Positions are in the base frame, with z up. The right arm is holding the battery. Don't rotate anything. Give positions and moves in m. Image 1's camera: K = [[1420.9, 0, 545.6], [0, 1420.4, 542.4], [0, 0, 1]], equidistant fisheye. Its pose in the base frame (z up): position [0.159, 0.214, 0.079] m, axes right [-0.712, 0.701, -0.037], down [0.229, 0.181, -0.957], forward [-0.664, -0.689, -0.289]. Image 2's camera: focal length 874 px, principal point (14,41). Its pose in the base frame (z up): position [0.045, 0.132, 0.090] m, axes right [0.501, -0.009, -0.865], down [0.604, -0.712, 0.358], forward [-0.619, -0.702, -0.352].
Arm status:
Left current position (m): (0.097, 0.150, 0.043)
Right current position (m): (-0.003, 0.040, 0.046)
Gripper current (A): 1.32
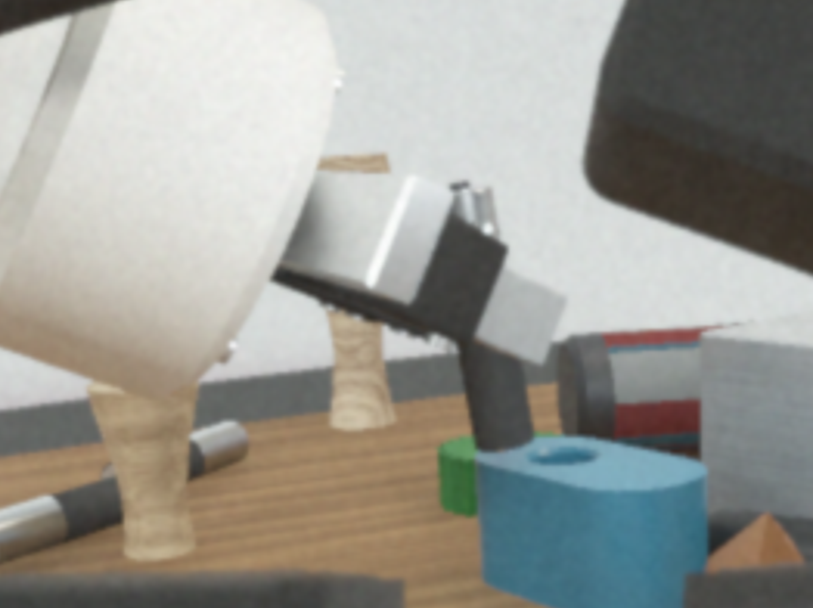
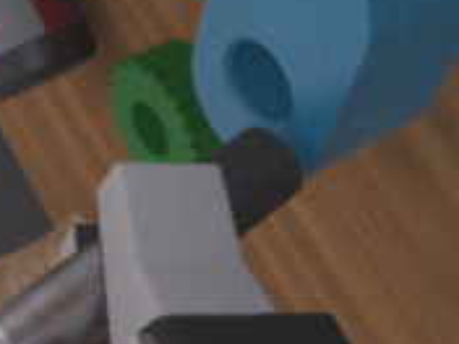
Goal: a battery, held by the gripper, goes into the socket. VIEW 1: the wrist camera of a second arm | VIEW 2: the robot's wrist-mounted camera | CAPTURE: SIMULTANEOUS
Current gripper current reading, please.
1.32 A

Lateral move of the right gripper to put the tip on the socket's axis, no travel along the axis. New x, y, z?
(-0.011, 0.046, 0.046)
